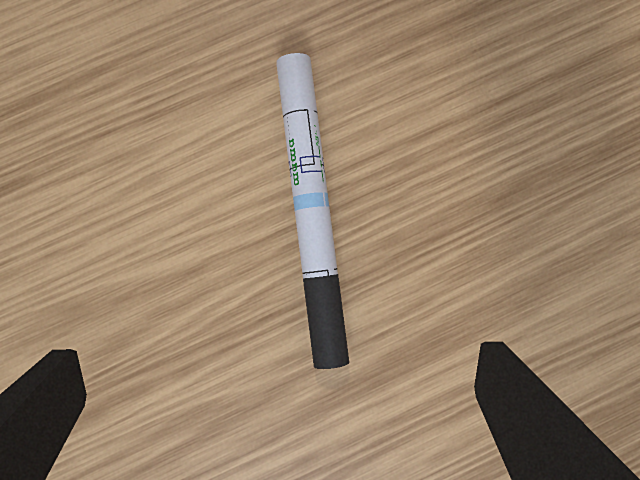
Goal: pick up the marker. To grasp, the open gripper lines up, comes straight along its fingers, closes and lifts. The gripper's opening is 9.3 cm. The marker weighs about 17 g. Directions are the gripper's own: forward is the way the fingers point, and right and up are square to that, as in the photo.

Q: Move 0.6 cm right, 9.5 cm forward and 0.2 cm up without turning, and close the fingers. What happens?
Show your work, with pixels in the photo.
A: Open fingertips: [193, 222] and [414, 220]
Their height above the table: 2.4 cm
Way in: clear.
Between the pads: nothing. They close 0.6 cm short of it.
Answer: The fingers miss it, and close on air.
